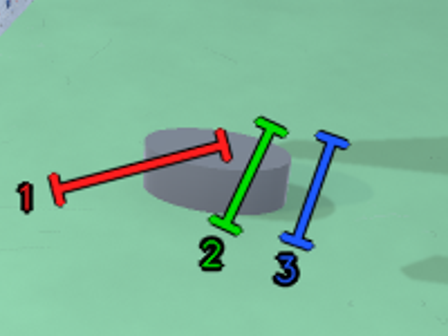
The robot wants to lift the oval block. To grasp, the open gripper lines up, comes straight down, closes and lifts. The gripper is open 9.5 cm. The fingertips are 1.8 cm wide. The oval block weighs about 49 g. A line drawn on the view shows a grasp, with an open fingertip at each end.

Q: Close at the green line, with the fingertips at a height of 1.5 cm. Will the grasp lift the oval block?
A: Yes.
